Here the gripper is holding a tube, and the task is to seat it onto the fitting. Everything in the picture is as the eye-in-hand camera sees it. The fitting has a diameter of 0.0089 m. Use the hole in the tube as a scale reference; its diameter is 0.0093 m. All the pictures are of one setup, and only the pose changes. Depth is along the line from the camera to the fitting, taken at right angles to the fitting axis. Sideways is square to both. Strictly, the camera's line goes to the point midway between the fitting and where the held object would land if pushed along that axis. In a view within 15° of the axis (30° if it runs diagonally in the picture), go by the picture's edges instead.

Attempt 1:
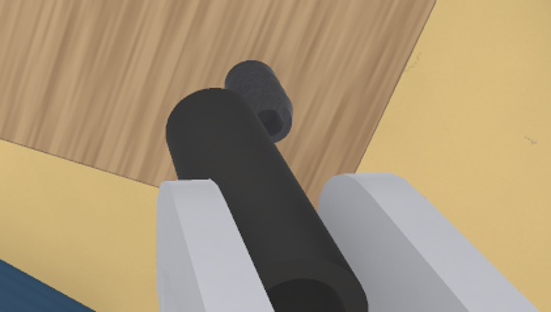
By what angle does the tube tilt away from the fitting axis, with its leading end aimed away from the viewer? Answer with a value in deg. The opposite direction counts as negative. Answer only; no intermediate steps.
-3
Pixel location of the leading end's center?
[211, 129]
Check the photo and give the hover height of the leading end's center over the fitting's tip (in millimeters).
1.7 mm

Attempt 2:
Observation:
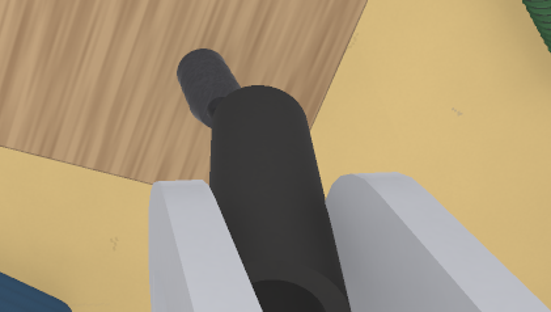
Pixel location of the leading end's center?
[259, 126]
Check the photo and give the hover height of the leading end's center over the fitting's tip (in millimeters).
5.7 mm

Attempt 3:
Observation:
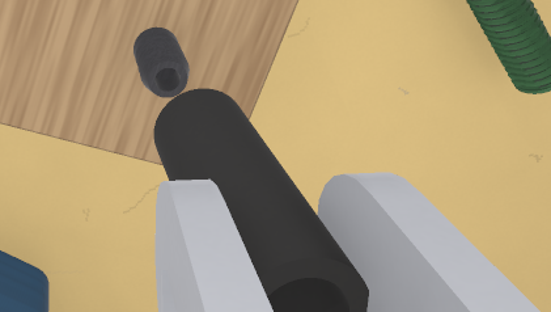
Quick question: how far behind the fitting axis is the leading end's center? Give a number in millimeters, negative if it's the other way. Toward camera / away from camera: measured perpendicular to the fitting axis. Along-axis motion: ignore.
0.7
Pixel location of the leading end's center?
[198, 130]
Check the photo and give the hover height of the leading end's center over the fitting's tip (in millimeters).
17.8 mm

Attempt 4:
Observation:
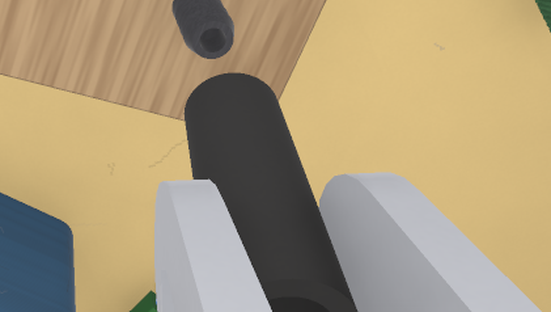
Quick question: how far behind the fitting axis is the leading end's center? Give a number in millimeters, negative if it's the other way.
3.8
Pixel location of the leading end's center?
[231, 112]
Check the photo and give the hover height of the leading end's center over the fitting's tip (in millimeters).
15.0 mm

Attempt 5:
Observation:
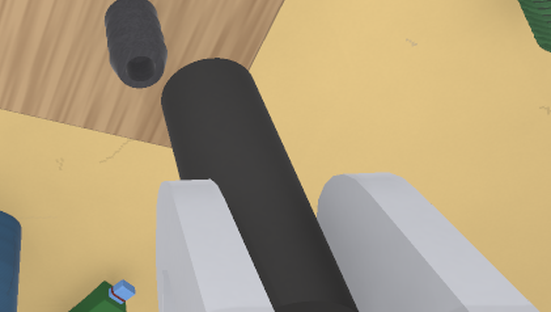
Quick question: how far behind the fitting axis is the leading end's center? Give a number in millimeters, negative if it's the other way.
5.0
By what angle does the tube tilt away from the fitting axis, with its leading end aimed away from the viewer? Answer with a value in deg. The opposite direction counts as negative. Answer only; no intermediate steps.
-4
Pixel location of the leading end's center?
[207, 94]
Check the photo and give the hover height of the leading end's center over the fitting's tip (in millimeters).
3.1 mm

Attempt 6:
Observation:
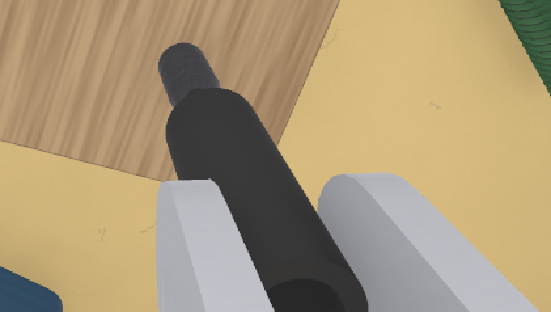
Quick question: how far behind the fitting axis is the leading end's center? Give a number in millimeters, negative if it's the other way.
0.0
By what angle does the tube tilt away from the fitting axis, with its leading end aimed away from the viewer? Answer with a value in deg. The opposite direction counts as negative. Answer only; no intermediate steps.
0
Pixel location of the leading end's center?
[211, 129]
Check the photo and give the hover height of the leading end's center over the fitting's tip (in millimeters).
9.5 mm

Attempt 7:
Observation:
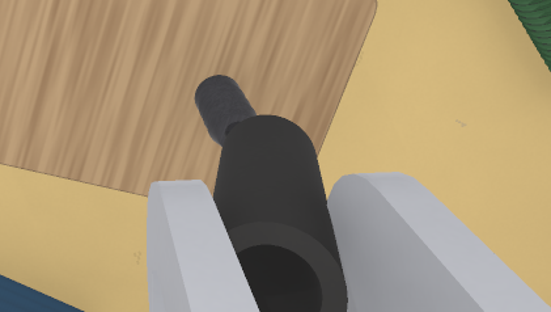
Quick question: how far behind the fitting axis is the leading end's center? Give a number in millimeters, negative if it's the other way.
-1.8
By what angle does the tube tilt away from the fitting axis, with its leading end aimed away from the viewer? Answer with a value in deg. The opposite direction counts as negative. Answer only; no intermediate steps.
17
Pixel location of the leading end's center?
[268, 159]
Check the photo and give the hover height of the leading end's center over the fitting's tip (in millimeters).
13.1 mm

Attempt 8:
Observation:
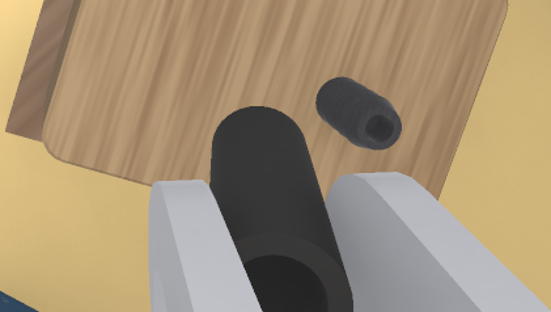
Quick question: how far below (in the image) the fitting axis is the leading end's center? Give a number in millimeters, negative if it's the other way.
2.0
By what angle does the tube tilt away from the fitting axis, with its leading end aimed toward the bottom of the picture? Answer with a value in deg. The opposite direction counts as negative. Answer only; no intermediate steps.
-2
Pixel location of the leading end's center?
[258, 149]
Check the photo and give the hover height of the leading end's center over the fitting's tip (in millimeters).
3.1 mm
